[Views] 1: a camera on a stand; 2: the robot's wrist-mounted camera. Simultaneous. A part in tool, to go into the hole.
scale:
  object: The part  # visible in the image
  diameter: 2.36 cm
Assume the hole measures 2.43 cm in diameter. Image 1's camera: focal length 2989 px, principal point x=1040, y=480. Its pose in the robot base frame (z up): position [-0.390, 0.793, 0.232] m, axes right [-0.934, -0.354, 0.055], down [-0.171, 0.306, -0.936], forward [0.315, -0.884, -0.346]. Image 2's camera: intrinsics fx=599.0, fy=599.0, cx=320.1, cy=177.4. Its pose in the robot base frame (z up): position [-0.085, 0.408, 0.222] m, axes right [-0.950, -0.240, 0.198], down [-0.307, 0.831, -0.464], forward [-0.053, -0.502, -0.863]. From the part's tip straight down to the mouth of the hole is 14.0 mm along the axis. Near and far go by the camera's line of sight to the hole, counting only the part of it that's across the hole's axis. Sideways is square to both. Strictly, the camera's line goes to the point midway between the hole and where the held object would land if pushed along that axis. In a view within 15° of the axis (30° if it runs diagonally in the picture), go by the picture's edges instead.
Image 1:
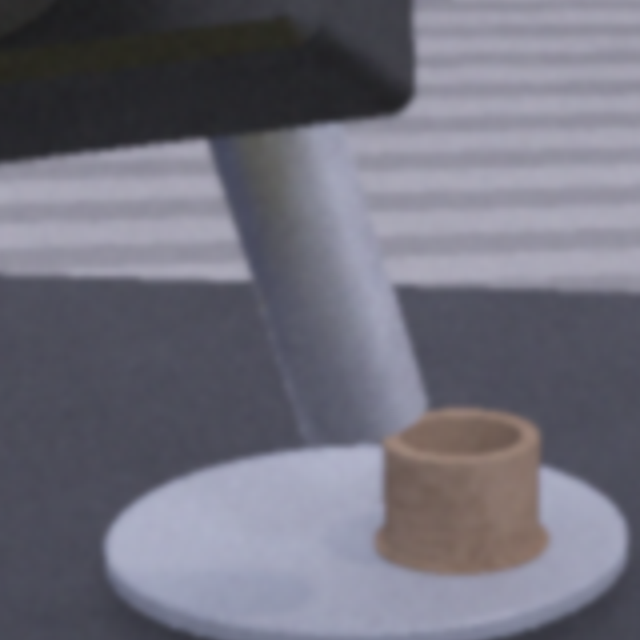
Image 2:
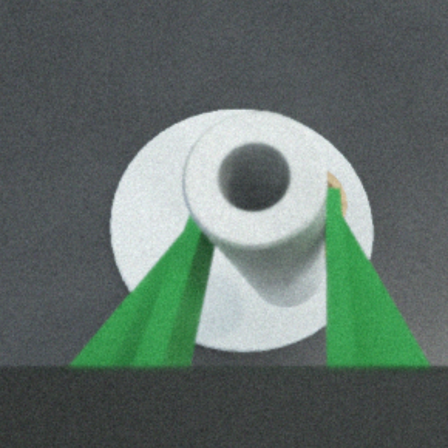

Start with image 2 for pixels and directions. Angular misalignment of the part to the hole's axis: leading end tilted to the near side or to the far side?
Far side
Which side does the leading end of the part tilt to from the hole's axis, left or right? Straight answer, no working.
Right
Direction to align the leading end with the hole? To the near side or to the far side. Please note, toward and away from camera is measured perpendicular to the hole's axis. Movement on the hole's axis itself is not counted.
Far side
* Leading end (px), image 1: x=364, y=416
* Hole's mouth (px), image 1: x=460, y=435
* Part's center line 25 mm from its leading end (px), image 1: x=327, y=298
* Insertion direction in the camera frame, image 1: [-0.05, 0.94, 0.35]
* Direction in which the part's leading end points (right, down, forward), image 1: [0.16, 0.86, 0.49]
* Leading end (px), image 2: x=286, y=269
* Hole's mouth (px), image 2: x=306, y=199
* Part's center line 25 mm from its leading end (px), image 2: x=281, y=255
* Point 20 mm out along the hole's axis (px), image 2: x=317, y=174
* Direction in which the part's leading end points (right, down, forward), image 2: [0.00, 0.30, 0.95]
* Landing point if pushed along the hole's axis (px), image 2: x=280, y=283
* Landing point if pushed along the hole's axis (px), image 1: x=366, y=486
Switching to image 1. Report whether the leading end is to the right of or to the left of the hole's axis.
Left
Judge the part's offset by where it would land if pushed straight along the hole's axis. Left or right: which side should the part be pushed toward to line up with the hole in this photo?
right
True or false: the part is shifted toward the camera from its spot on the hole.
True
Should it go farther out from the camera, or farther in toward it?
Farther out from the camera, 28.0 mm.
